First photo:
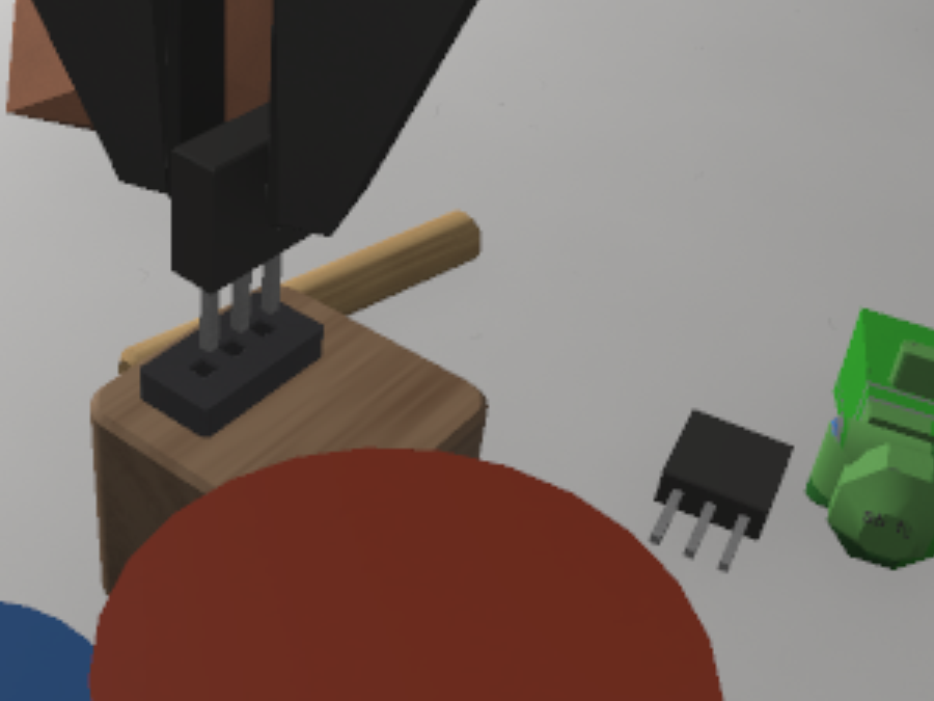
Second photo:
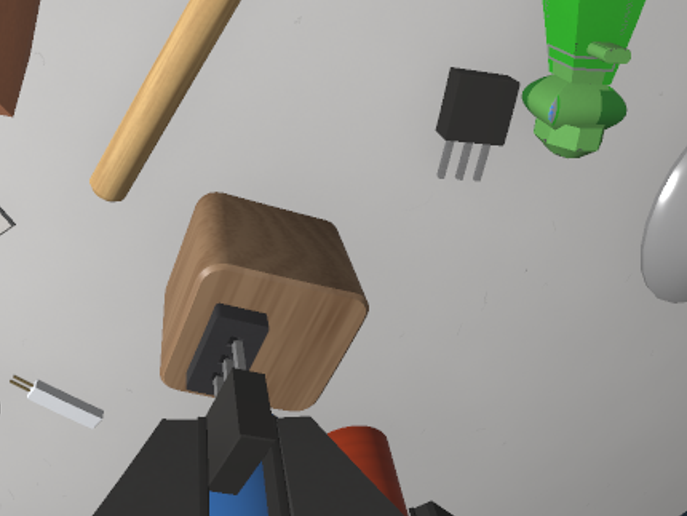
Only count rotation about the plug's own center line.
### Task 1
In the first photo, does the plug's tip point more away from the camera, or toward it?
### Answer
away
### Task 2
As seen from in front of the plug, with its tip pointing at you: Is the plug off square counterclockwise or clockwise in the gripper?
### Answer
counterclockwise
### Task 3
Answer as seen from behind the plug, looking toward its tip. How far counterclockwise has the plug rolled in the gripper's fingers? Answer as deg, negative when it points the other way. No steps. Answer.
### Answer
-19
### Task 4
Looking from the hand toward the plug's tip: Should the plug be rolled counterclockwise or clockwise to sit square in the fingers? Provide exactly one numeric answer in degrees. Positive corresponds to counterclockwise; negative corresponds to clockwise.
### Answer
19
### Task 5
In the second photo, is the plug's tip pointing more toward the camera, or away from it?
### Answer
away
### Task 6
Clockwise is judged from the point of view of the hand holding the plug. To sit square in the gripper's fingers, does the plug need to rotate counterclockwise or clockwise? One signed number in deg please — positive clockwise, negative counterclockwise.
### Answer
-19
